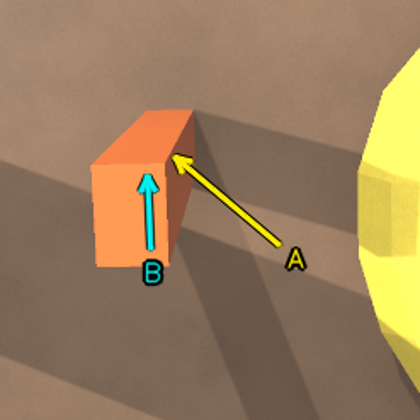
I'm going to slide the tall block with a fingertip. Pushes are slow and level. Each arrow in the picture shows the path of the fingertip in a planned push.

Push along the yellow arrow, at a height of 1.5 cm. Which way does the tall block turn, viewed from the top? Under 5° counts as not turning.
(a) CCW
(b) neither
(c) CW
c
